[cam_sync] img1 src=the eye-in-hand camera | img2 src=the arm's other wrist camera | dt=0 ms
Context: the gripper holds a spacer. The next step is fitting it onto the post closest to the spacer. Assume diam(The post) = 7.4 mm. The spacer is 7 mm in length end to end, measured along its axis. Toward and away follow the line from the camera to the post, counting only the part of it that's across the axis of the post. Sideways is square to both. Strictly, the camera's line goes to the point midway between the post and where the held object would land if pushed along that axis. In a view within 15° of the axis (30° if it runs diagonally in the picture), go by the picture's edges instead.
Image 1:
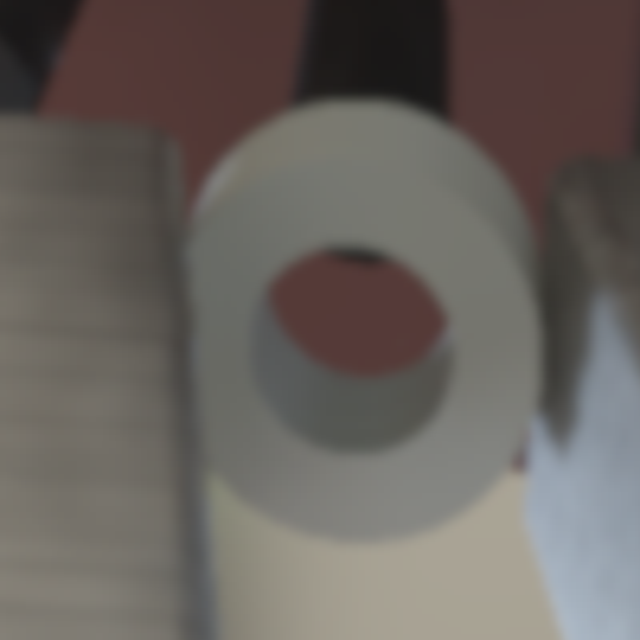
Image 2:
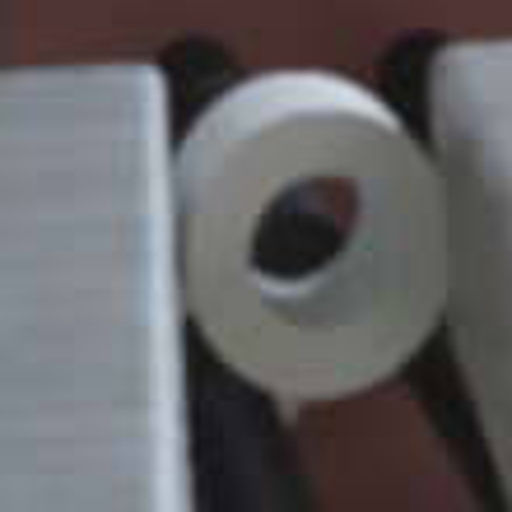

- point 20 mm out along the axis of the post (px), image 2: (377, 431)
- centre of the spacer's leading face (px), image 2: (291, 206)
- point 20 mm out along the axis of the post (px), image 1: (352, 379)
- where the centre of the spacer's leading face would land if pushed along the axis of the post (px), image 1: (362, 275)
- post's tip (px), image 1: (366, 177)
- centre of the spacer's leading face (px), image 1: (362, 278)

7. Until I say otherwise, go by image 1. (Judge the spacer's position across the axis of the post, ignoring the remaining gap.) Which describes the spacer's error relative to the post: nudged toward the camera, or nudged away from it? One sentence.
It's nudged away from the camera.
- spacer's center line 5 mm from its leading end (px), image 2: (312, 236)
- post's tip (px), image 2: (296, 277)
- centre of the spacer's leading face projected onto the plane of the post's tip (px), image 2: (290, 203)
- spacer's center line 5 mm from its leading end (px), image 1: (354, 326)
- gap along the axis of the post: 0 mm

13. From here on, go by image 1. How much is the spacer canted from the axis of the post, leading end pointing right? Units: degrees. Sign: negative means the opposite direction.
2

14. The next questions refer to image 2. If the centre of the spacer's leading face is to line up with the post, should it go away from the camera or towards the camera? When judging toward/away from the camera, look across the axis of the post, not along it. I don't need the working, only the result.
away

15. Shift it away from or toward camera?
Away

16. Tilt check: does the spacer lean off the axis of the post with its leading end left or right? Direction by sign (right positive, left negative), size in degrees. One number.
-2
